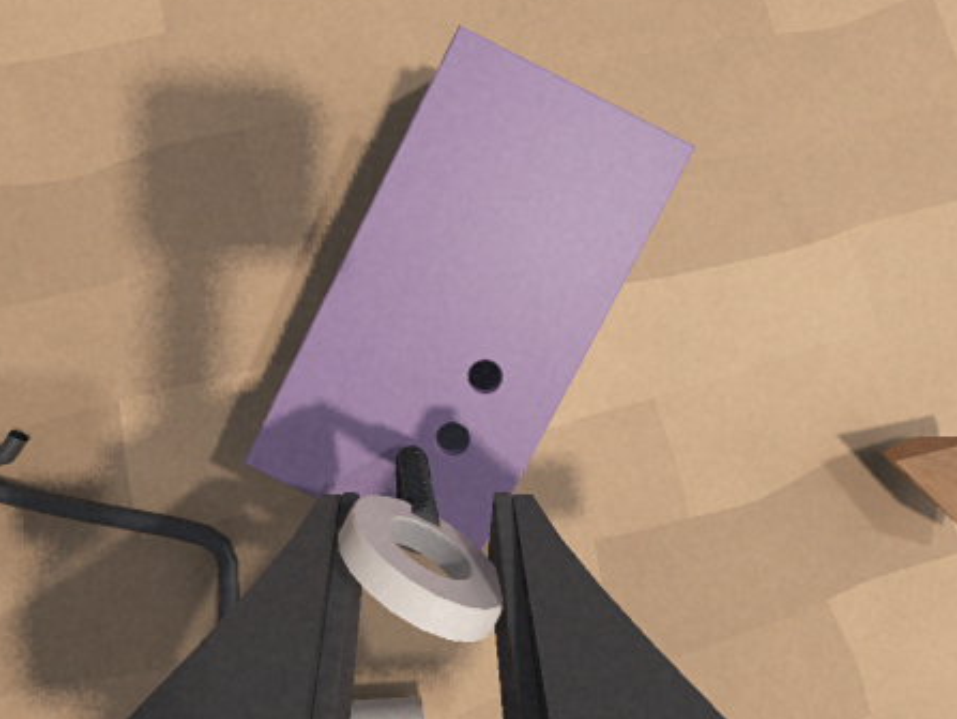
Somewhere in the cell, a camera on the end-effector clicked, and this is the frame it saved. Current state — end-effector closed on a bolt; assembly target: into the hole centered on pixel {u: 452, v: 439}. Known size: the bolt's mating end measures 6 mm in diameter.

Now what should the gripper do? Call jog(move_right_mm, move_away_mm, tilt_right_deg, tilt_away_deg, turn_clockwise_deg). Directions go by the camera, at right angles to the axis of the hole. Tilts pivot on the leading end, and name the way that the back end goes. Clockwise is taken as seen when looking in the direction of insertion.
jog(7.6, -2.3, -4, 5, 0)
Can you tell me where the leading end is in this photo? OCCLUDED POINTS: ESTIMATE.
(411, 460)
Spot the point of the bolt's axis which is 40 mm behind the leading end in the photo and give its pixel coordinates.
(425, 585)
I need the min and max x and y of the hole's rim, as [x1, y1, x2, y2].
[435, 423, 469, 456]
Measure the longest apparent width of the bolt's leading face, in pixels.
33 px
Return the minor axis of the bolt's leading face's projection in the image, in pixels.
31 px
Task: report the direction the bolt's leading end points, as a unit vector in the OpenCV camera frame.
[-0.07, 0.01, 1.00]
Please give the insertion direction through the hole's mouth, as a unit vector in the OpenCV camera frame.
[0.00, -0.07, 1.00]
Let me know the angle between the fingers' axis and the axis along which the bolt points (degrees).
34°
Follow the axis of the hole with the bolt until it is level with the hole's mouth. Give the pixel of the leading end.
(411, 452)
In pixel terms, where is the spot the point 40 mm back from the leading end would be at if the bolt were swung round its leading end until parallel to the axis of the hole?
(402, 614)
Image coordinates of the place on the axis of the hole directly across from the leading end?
(453, 447)
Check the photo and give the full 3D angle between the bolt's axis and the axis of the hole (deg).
6°
